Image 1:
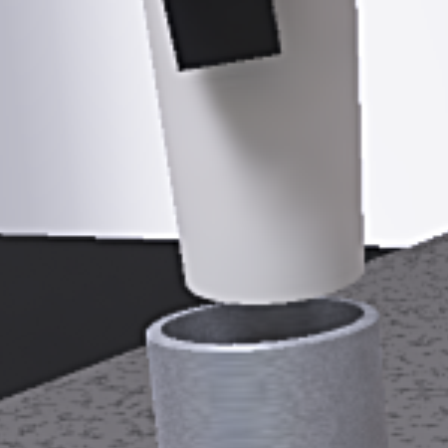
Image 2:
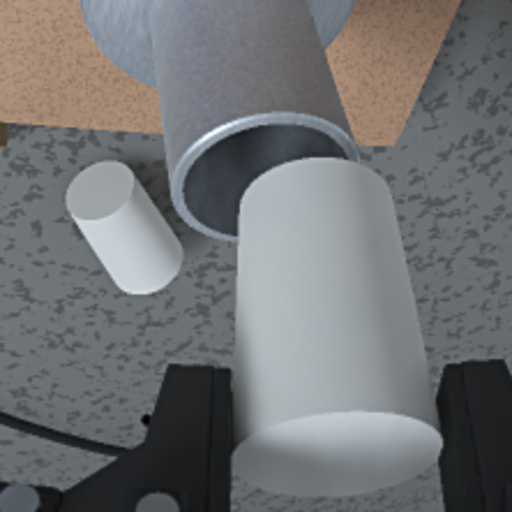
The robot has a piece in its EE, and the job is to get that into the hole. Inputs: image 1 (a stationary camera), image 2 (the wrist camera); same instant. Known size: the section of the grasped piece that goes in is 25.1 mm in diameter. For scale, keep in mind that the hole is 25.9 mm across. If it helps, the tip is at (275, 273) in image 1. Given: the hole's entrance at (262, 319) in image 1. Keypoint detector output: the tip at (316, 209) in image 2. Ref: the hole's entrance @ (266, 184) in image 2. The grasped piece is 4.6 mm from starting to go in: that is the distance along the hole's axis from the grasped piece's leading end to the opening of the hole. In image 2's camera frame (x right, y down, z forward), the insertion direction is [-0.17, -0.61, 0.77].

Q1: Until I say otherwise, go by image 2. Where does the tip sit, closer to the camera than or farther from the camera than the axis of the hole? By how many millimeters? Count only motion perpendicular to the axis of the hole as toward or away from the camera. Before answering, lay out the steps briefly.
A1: Image 2: tip at (316, 209), hole at (266, 184)
Image 1: tip at (275, 273), hole at (262, 319)
Let g be the gap along the axis, d the offset away from image 2's camera, and s the offset to the right in image 2
s ≈ 6.3 mm
In image 2 it looks 5.5 mm out along the axis: 0.76 g + 0.65 d - 0.02 s = 5.5
In image 1 it looks 2.2 mm across the axis (right is positive): 0.99 d - 0.16 s = 2.2
Solving: g = 4.6 mm, d = 3.2 mm
=> Farther, 3.2 mm

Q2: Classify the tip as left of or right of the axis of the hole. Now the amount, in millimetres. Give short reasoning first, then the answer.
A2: Tip at (316, 209), hole at (266, 184)
Gap along the axis ≈ 4.6 mm
Pushed straight in, it lands at (310, 187)
Its miss has a component of 41.1 px right
Scale that way ≈ 6.48 px/mm
Offset = 41.1 / 6.48 = 6.3 mm
=> Right, 6.3 mm

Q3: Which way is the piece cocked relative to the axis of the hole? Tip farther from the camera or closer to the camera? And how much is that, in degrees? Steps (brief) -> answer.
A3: If it were straight, the piece would be seen about 52° from end-on
It's seen about 51° from end-on
Its back end leans 52 - 51 = 1° closer to the camera, so its tip points farther from the camera
=> Farther, 1 degree

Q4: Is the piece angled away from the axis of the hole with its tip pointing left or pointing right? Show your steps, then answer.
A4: Tip at (316, 209)
30 mm back along its center line: (331, 382)
If it were straight, that would be at (362, 379)
The difference has a component of 30.9 px left
At about 7.61 px/mm, that's 30.9 / 7.61 = 4.1 mm
Its back end leans asin(4.1 / 30) = 8° that way, so its tip points right
=> Right

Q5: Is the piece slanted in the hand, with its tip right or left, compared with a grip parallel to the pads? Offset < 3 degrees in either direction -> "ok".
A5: ok

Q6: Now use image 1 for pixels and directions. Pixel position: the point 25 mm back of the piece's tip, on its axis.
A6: (258, 84)

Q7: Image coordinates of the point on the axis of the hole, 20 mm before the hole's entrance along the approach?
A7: (248, 163)

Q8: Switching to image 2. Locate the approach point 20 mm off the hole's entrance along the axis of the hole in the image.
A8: (291, 290)

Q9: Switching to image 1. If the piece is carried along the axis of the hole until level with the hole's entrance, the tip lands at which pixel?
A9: (278, 307)
